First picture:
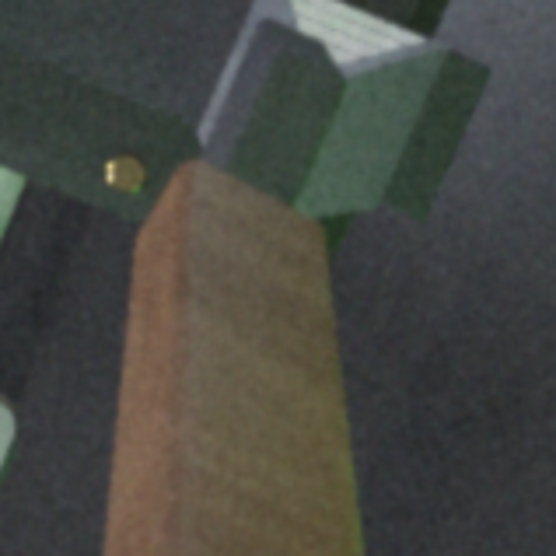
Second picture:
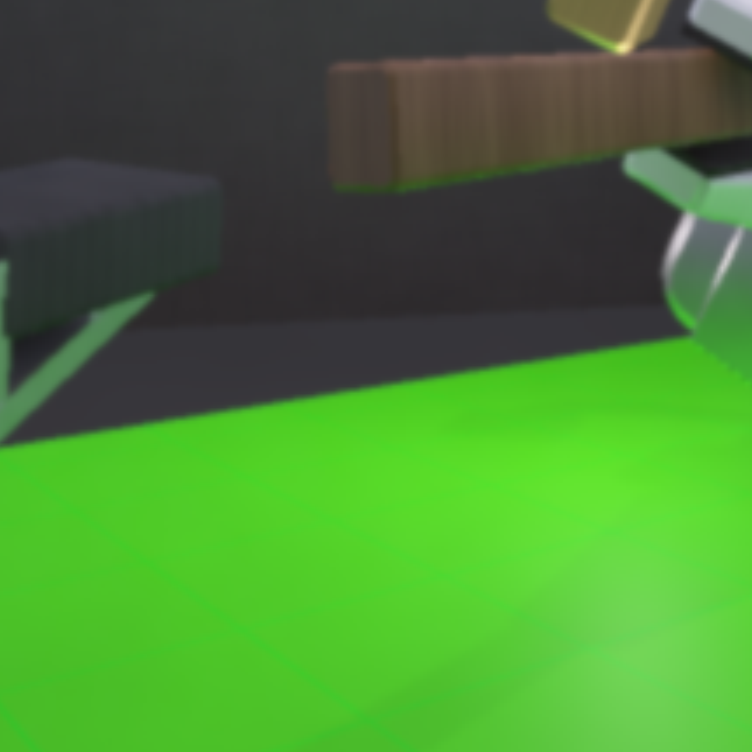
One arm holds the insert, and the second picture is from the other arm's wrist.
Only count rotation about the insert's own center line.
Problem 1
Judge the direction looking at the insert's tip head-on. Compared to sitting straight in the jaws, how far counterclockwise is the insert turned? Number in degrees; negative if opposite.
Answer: 29

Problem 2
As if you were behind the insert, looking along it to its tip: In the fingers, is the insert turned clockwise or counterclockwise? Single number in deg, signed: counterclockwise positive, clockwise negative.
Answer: -29
